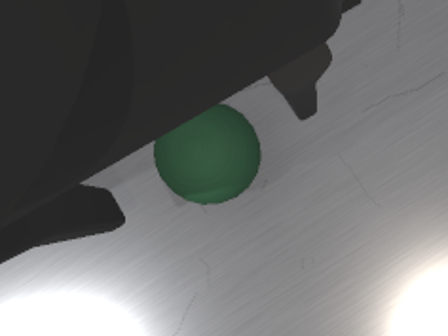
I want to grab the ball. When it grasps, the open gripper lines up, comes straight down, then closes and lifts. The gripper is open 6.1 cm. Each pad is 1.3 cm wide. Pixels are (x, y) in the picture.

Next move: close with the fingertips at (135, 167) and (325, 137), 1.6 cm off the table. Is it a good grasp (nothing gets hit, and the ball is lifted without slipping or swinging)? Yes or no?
Yes
